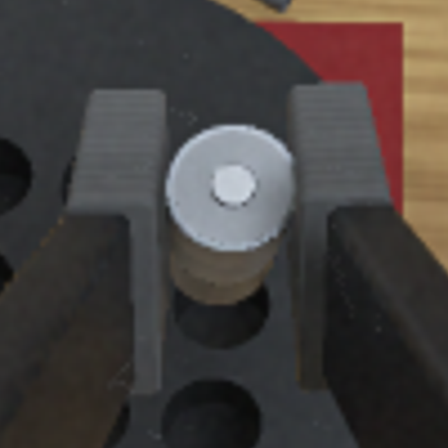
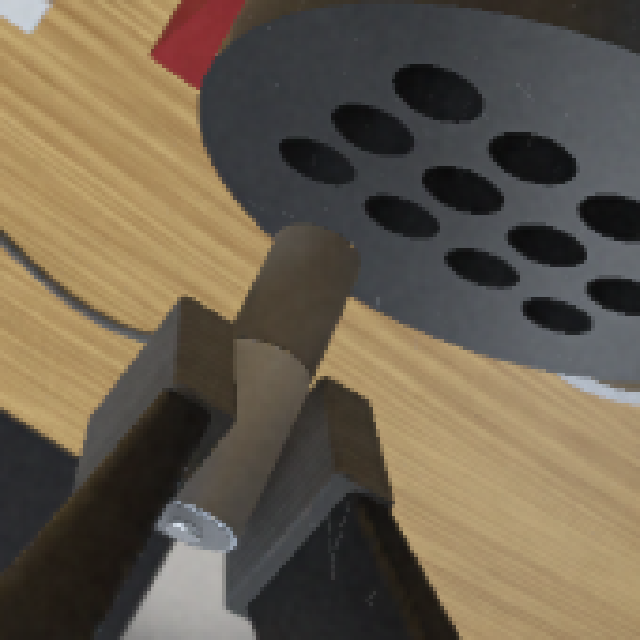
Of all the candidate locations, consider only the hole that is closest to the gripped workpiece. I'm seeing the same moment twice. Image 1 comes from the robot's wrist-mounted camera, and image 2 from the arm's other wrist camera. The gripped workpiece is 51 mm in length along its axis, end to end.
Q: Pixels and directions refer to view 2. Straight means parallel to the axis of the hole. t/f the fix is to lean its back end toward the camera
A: false
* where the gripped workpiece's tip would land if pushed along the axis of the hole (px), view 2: (374, 131)
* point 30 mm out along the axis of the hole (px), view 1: (219, 240)
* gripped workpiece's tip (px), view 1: (218, 256)
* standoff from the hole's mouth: 23.5 mm
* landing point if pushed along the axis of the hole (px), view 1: (220, 305)
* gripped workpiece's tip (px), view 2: (318, 251)
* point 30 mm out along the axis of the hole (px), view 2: (301, 286)
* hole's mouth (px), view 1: (221, 304)
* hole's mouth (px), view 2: (372, 130)
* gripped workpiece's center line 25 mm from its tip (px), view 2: (258, 381)
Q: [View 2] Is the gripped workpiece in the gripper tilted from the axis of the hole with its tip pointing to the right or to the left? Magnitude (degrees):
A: 1° left
